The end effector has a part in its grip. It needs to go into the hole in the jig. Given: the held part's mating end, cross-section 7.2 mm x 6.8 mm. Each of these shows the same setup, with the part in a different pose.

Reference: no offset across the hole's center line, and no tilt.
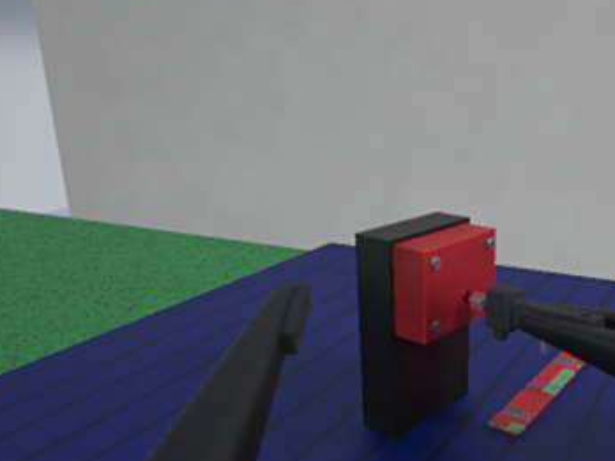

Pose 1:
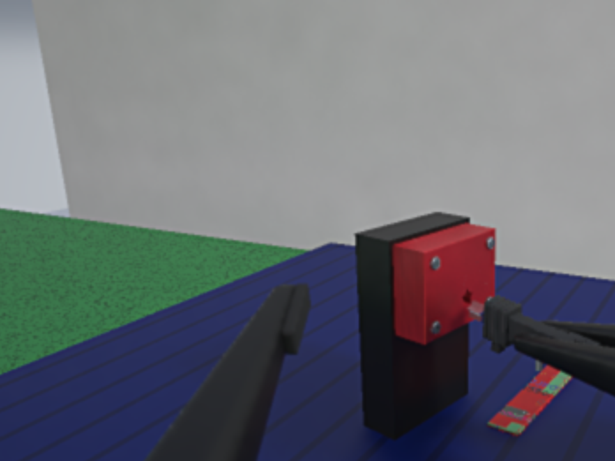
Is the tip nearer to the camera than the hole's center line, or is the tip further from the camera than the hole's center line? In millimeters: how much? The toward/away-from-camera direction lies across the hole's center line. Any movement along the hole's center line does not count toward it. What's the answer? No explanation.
1 mm nearer
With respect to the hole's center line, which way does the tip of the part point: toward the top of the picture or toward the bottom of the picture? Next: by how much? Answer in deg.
7° up

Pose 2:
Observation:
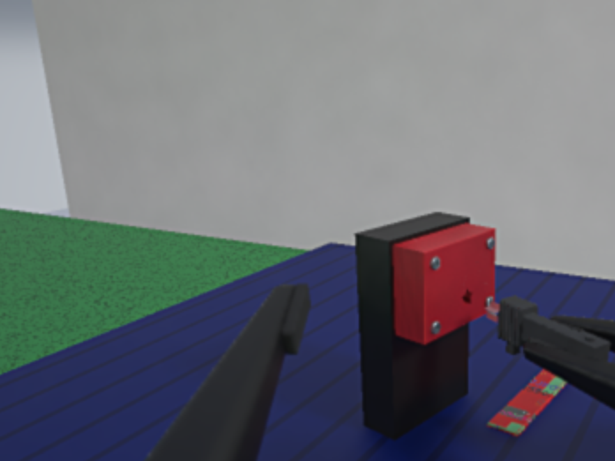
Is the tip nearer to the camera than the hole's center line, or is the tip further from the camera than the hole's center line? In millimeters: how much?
4 mm further
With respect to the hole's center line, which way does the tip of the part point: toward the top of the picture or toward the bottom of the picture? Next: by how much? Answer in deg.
7° up

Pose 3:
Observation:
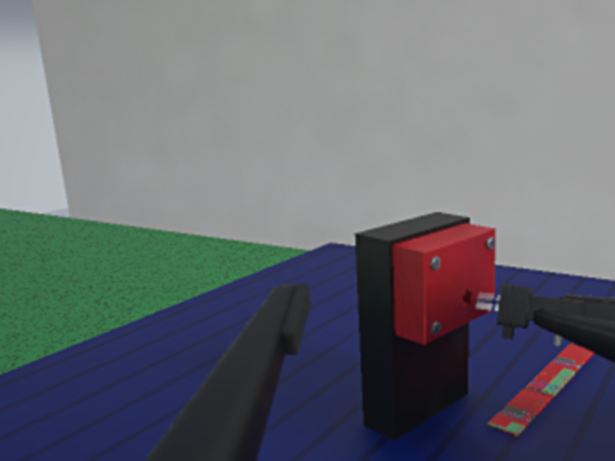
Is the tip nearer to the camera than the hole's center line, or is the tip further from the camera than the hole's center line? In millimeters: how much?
3 mm further
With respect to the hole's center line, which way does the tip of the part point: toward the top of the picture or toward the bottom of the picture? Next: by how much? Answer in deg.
8° down

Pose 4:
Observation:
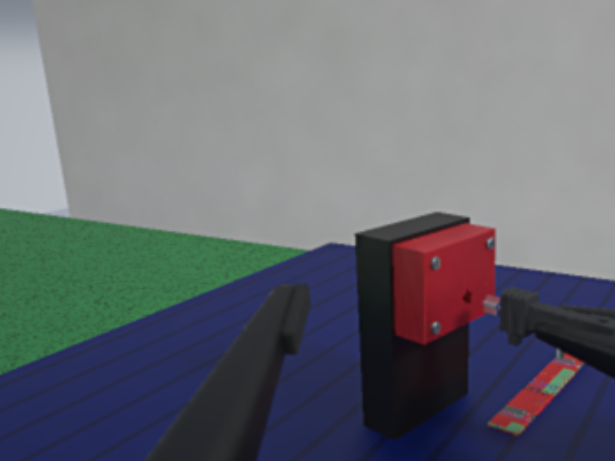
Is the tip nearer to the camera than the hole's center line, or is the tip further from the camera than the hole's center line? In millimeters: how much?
0 mm
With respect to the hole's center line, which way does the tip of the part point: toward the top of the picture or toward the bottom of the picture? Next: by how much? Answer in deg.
0°

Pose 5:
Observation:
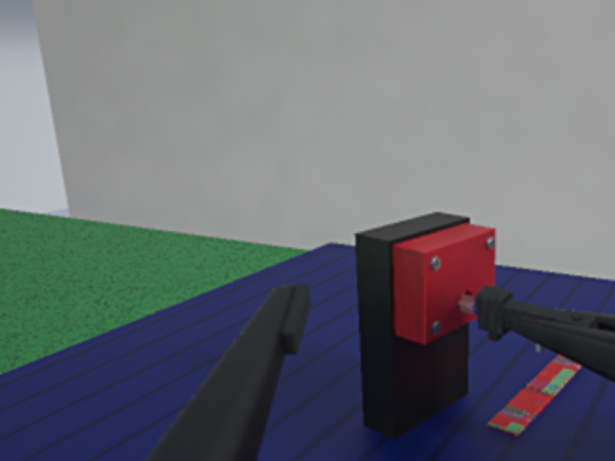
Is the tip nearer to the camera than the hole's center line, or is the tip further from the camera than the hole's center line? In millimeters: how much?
5 mm nearer
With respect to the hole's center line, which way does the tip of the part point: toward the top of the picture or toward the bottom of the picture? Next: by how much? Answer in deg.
1° down

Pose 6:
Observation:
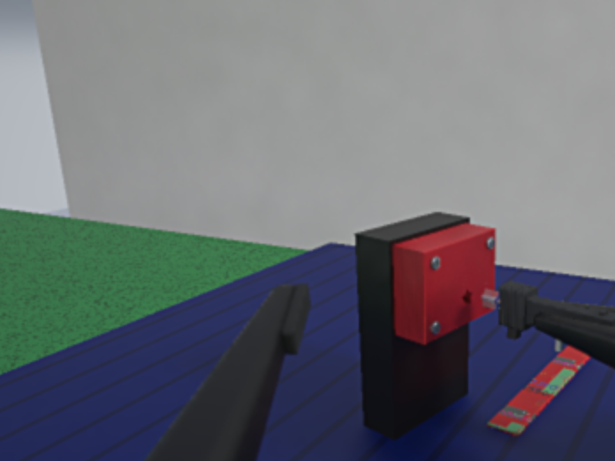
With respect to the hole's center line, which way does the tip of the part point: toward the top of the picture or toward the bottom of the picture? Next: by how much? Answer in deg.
0°

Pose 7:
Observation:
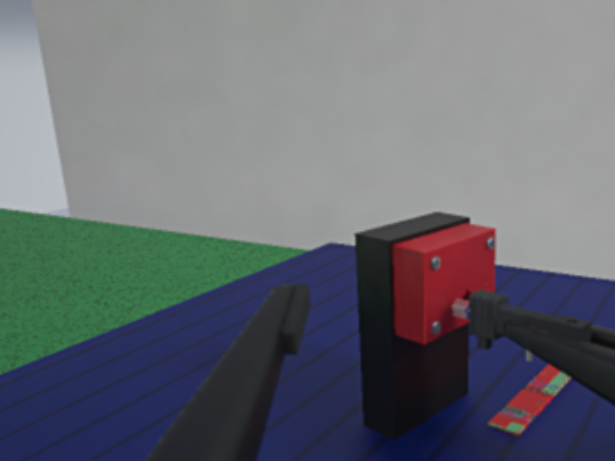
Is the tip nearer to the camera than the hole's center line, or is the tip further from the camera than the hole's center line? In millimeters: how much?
10 mm nearer
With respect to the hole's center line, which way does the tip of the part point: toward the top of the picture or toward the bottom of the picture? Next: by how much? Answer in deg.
2° down
